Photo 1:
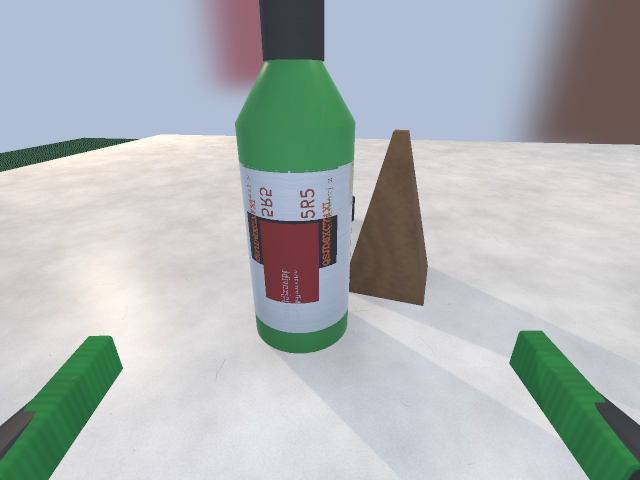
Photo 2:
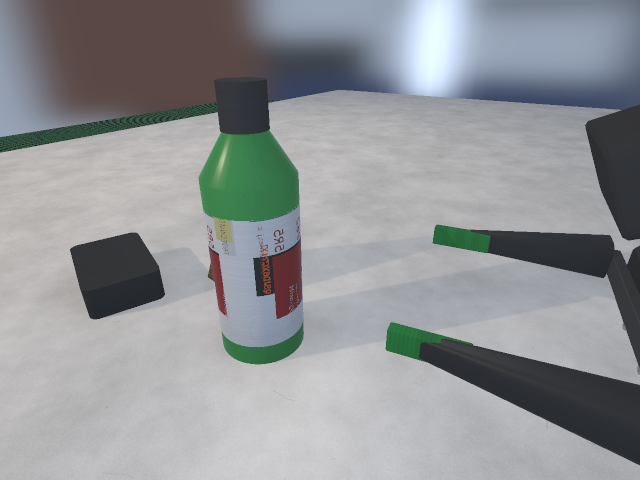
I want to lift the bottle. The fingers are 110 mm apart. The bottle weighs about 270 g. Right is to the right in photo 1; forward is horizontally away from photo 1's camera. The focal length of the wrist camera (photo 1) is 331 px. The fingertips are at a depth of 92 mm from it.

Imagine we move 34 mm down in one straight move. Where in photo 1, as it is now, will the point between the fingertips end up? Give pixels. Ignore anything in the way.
(317, 429)

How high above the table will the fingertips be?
39 mm

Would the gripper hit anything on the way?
No

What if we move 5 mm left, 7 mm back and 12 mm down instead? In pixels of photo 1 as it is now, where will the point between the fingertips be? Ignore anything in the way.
(300, 400)

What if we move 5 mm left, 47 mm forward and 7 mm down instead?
(306, 280)

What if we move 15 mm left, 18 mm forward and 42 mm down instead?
(279, 397)

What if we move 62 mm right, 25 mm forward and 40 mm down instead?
(475, 379)

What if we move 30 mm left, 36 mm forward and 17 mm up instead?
(233, 239)

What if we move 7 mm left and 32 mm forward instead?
(298, 286)

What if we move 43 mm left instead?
(164, 350)

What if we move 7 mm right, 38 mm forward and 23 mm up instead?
(337, 221)
